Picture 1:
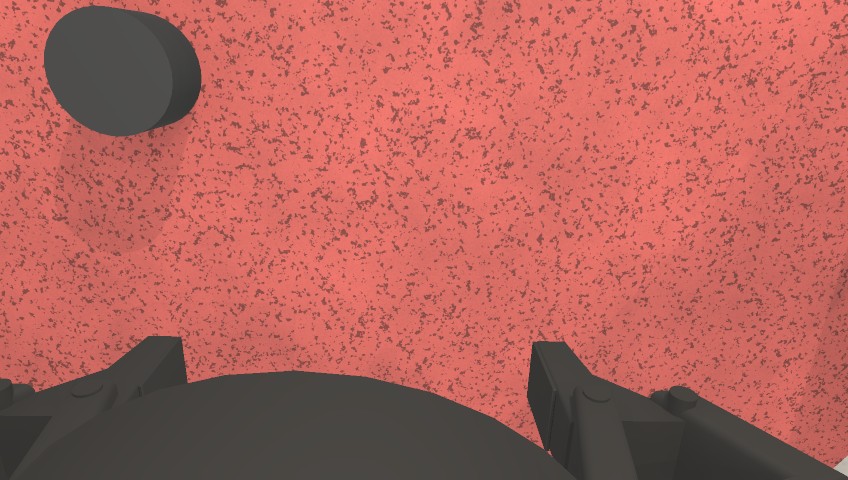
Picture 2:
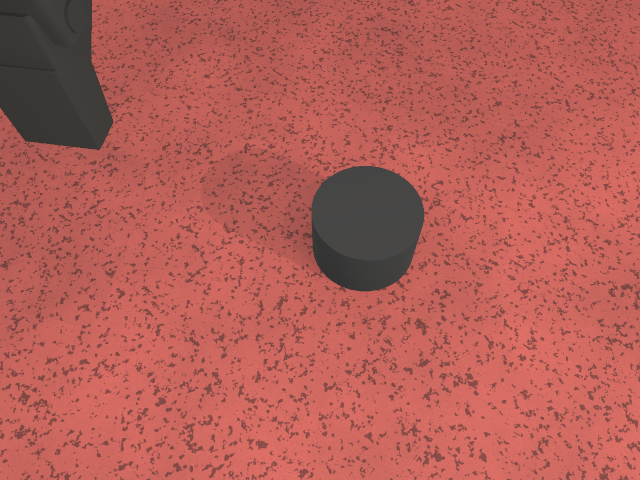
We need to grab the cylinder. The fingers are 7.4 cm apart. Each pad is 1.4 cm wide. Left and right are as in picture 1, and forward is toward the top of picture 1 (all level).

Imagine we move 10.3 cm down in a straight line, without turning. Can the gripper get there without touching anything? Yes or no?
Yes
